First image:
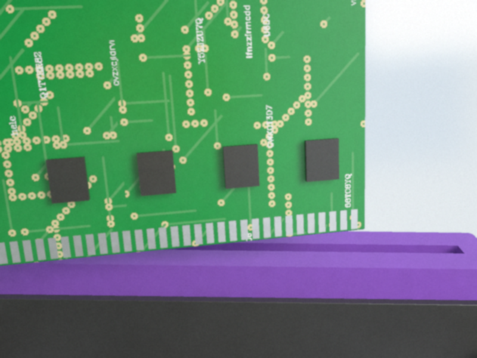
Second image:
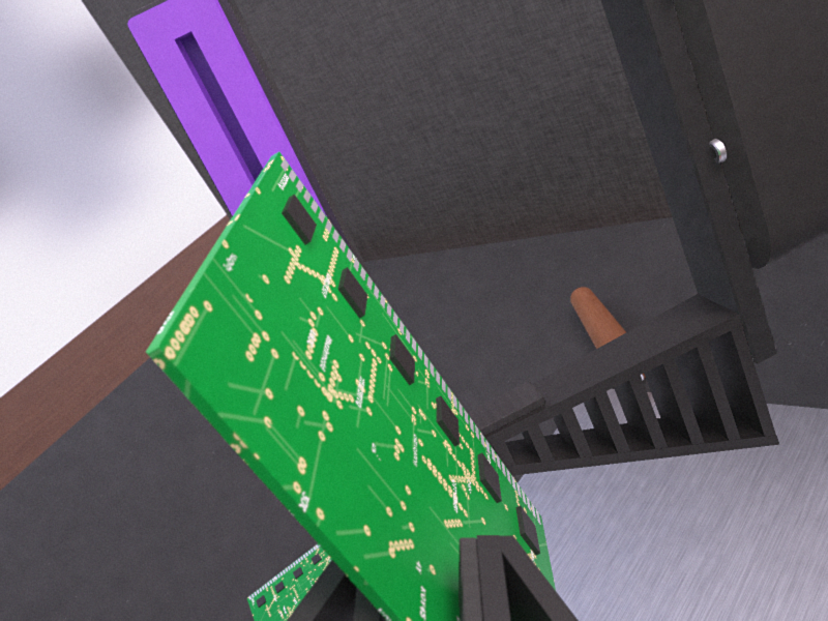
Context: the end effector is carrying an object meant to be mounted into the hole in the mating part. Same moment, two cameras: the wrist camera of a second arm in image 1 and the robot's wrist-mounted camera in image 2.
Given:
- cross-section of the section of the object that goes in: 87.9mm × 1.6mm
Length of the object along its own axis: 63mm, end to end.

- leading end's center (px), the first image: (117, 252)
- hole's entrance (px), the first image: (237, 246)
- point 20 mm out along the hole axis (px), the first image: (239, 151)
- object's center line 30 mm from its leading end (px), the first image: (96, 72)
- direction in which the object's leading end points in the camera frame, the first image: [0.05, 0.98, 0.21]
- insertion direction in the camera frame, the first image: [-0.01, 0.92, 0.38]
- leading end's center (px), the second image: (422, 356)
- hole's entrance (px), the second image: (310, 278)
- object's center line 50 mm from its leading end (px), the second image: (421, 562)
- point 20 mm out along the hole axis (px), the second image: (311, 314)
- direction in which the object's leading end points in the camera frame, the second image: [0.01, -0.45, 0.89]
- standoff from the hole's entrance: 6 mm
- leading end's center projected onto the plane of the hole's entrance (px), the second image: (417, 345)
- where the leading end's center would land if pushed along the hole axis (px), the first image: (120, 280)

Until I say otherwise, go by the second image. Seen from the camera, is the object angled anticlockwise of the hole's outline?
Yes

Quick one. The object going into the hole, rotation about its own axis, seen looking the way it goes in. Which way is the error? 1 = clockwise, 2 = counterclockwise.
2

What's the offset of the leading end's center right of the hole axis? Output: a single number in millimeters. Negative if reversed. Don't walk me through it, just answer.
+16

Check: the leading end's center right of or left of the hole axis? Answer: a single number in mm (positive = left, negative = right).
-16

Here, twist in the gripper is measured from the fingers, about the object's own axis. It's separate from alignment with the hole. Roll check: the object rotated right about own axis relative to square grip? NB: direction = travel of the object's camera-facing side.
no

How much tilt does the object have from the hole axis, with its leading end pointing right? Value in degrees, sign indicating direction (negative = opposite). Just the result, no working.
+9

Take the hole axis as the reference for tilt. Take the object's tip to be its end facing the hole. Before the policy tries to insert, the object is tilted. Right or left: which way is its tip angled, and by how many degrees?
Right, 9 degrees

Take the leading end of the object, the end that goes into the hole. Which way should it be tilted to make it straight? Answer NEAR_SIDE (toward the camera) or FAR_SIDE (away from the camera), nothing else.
FAR_SIDE

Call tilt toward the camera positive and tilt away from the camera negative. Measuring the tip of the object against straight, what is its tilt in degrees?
+6°

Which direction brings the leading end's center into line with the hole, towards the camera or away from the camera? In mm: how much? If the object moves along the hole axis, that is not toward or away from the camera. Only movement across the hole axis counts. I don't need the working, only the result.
towards, 17 mm

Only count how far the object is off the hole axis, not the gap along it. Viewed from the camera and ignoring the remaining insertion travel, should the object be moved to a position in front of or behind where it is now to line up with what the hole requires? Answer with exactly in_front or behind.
in_front

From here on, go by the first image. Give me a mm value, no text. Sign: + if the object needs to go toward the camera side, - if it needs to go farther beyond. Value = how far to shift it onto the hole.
-9

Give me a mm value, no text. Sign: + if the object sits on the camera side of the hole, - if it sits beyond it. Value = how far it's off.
9

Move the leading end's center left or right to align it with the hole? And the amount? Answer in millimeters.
right, 22 mm
